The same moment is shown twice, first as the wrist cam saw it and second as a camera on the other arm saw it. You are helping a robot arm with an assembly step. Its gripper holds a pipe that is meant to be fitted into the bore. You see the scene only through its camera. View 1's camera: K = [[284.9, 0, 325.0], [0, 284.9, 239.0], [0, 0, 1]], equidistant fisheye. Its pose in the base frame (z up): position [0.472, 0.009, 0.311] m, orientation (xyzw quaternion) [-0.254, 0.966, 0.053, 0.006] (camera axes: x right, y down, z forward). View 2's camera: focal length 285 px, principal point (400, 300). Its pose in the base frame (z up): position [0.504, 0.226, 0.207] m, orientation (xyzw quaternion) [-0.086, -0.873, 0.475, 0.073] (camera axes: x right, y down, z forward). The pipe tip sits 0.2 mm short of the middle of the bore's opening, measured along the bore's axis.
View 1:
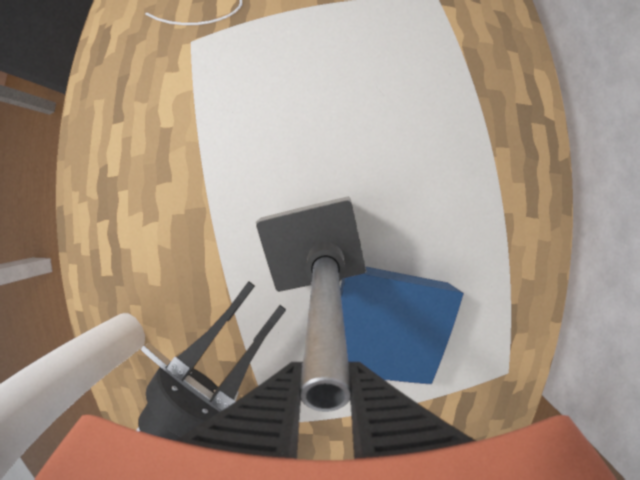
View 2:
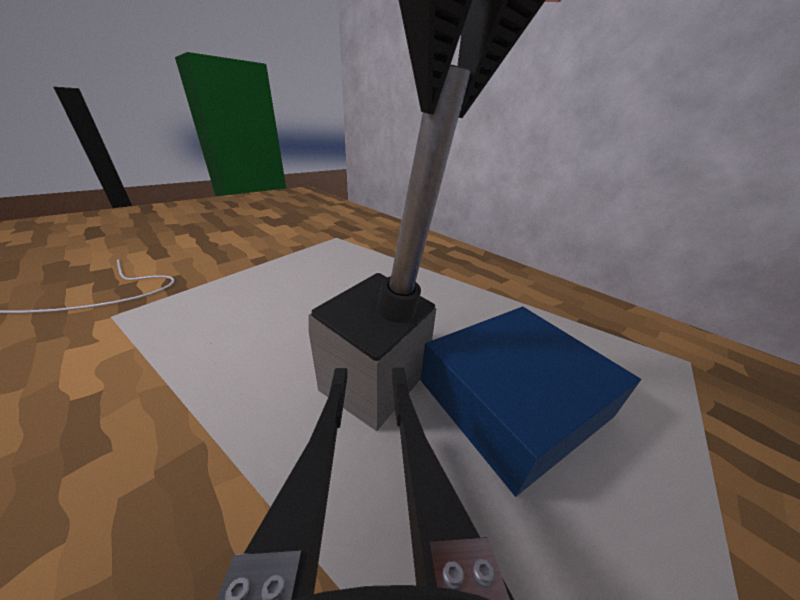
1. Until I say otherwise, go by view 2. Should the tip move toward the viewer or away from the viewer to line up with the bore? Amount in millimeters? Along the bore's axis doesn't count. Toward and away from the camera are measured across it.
0.0 mm
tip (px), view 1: (325, 268)
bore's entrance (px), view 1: (325, 268)
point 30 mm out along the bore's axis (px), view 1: (325, 285)
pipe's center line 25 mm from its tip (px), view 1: (325, 282)
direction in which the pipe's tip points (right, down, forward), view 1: [0.00, -0.26, 0.97]
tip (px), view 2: (401, 286)
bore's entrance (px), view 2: (401, 286)
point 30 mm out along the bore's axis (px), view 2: (409, 251)
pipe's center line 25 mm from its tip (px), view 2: (408, 257)
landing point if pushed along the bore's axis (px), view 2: (401, 286)
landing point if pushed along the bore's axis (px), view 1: (325, 268)
